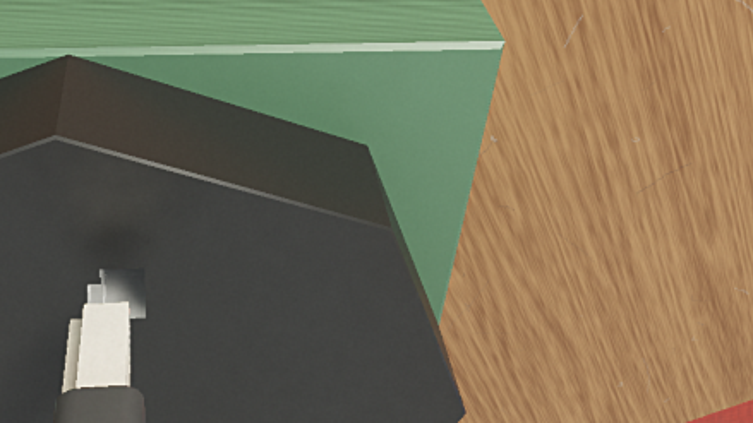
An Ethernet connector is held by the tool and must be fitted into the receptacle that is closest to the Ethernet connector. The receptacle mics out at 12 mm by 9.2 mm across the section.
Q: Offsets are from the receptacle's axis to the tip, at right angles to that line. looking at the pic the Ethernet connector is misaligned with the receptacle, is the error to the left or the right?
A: to the left
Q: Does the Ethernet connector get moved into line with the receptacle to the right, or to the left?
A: right
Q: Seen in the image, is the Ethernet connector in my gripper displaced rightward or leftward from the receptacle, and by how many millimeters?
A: Leftward, 2.1 mm
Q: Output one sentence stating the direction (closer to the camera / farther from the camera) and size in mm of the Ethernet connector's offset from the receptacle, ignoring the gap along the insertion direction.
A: The Ethernet connector is 2.9 mm closer to the camera.
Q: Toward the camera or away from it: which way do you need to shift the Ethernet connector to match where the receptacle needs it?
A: Away
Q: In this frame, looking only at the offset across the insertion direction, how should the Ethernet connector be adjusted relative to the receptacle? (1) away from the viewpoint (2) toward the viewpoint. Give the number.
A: 1
